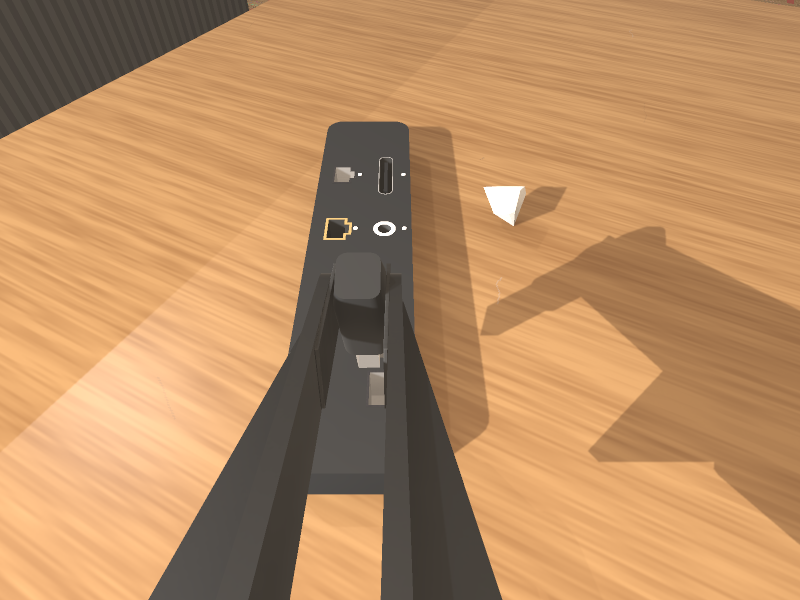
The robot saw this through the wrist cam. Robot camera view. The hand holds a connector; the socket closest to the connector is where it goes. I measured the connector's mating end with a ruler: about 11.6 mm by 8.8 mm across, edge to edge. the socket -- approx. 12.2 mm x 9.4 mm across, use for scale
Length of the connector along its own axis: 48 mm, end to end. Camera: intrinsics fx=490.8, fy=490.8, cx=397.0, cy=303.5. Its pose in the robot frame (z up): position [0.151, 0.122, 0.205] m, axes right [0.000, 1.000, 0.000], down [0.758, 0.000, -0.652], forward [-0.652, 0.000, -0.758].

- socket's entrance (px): [380, 388]
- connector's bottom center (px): [369, 350]
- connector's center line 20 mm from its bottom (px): [365, 325]
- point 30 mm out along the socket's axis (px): [377, 332]
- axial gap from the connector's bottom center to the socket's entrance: 13 mm
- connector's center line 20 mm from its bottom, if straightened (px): [366, 309]
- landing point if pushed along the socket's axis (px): [371, 373]
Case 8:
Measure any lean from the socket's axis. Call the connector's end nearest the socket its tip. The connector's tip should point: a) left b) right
a
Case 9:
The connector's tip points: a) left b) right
b
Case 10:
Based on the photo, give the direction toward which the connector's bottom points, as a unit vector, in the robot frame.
[-0.25, 0.01, -0.97]
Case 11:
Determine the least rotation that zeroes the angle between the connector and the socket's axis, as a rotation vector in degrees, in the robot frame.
[0, -15, 0]
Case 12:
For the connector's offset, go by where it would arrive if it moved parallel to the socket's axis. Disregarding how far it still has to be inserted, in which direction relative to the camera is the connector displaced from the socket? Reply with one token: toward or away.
away
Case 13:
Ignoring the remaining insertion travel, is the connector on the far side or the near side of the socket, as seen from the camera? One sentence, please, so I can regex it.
It is on the far side.
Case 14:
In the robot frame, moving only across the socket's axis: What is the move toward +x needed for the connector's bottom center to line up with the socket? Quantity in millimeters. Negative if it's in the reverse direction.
6
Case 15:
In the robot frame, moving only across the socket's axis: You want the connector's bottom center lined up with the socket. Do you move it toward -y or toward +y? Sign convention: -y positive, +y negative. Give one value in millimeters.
-3
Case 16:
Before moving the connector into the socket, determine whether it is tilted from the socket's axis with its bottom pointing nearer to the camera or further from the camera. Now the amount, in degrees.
15 deg further
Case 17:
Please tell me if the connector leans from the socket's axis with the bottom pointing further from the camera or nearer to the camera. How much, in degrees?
15 deg further
